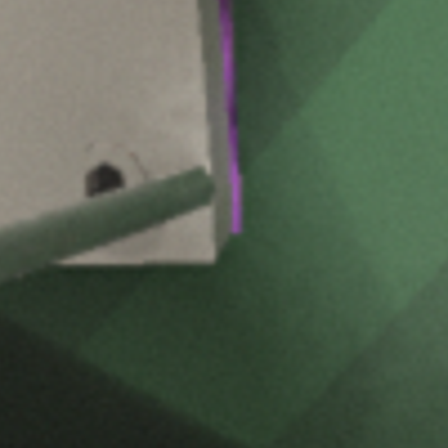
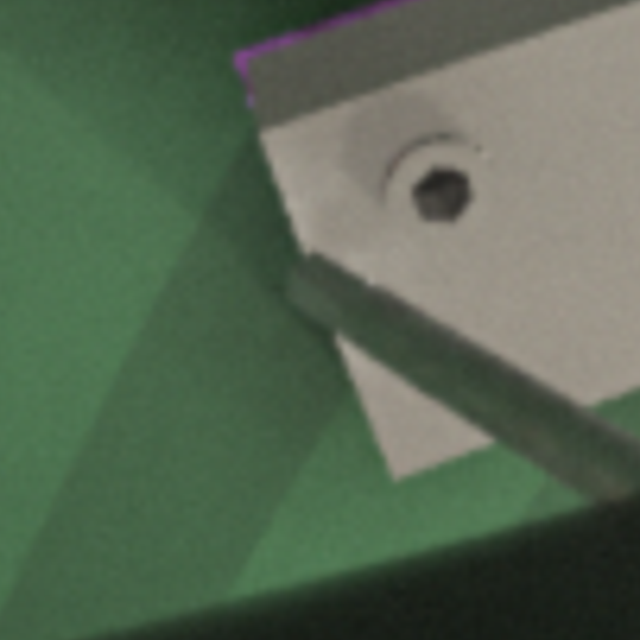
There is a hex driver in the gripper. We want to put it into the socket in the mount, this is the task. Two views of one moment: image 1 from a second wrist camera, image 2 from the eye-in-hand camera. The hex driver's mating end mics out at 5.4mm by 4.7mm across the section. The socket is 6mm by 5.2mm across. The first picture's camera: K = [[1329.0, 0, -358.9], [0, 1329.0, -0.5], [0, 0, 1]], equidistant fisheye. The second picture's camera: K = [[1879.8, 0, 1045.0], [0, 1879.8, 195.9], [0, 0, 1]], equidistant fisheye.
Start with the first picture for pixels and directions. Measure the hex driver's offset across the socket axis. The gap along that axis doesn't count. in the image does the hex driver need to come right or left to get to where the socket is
left
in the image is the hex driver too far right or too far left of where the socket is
too far right
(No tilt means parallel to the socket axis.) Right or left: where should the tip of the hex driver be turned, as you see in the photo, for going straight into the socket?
left
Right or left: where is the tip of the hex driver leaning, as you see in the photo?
right
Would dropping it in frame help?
Yes
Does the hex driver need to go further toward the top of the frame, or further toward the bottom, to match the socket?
Further toward the bottom
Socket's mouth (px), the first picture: (104, 184)
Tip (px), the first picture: (198, 186)
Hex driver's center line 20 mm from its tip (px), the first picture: (103, 219)
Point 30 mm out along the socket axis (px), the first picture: (41, 240)
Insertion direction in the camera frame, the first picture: [0.54, -0.07, 0.84]
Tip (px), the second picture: (312, 280)
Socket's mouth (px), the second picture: (442, 195)
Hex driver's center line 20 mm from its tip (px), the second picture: (432, 357)
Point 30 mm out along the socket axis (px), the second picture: (511, 358)
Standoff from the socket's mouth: 5.9 mm
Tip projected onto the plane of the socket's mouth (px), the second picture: (304, 250)
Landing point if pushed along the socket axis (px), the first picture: (206, 176)
